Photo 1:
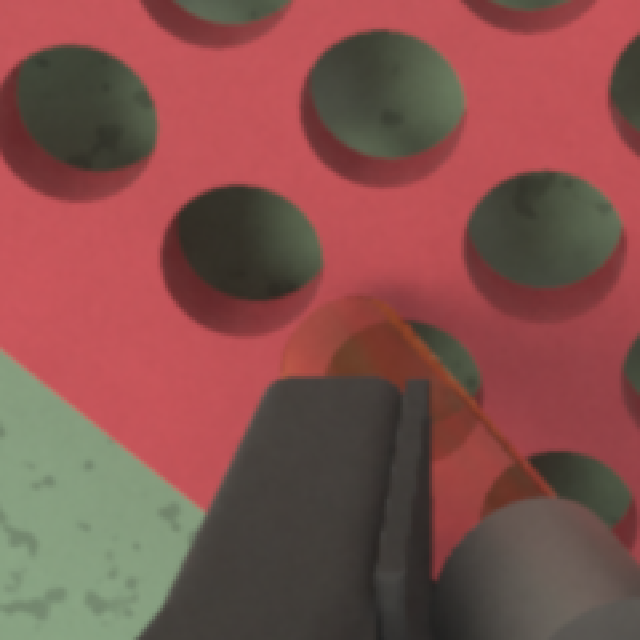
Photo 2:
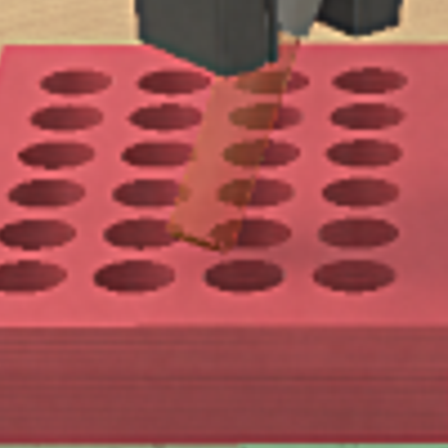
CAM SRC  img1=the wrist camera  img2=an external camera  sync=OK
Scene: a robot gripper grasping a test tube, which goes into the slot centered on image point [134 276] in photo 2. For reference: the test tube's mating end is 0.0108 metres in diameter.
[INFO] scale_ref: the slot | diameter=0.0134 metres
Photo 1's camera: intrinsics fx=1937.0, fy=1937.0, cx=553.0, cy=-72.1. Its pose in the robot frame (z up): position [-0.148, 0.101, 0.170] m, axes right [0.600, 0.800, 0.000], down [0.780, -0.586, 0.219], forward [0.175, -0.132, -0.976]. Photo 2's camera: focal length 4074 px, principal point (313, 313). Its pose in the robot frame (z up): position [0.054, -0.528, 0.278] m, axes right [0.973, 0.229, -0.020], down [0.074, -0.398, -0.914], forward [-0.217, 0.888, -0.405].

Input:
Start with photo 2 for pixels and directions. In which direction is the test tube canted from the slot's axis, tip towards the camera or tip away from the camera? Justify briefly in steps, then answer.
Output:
If it were straight, the test tube would be seen about 67° from end-on
It's seen about 82° from end-on
Its rear end leans 82 - 67 = 15° away from the camera, so its tip points towards the camera
Answer: towards
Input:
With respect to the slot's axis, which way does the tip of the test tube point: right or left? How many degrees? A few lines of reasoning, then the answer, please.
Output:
Tip at (198, 242)
20 mm back along its center line: (237, 123)
If it were straight, that would be at (194, 124)
The difference has a component of 43.3 px right
At about 6.35 px/mm, that's 43.3 / 6.35 = 6.8 mm
Its rear end leans asin(6.8 / 20) = 20° that way, so its tip points left
Answer: left, 20°
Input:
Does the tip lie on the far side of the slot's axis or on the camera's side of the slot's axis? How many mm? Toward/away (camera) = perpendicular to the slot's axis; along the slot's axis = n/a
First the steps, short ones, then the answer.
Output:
Photo 2: tip at (198, 242), slot at (134, 276)
Photo 1: tip at (342, 355), slot at (241, 261)
Let g be the gap along the axis, d the offset away from photo 2's camera, and s the offset to the right in photo 2
s ≈ 10.4 mm
In photo 2 it looks 5.0 mm out along the axis: 0.92 g + 0.39 d = 5.0
In photo 1 it looks 4.0 mm out along the axis: 0.41 g - 0.88 d + 0.23 s = 4.0
Solving: g = 5.2 mm, d = 0.6 mm
Answer: far side, 0.6 mm
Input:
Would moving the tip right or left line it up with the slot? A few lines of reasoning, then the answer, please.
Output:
Tip at (198, 242), slot at (134, 276)
Gap along the axis ≈ 5.2 mm
Pushed straight in, it lands at (199, 272)
Its miss has a component of 65.6 px right
Scale that way ≈ 6.28 px/mm
Offset = 65.6 / 6.28 = 10.4 mm
Answer: left
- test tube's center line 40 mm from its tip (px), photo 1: (549, 623)
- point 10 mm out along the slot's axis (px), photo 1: (221, 311)
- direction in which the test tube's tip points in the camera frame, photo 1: [-0.41, -0.22, 0.88]
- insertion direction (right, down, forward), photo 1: [0.00, -0.22, 0.98]
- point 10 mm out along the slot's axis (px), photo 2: (132, 218)
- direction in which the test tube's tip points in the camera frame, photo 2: [-0.31, 0.94, 0.14]
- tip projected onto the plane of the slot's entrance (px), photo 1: (349, 327)
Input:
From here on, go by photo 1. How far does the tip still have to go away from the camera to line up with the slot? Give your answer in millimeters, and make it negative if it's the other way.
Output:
-2.8
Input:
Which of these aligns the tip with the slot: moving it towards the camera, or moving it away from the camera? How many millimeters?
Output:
towards, 2.8 mm
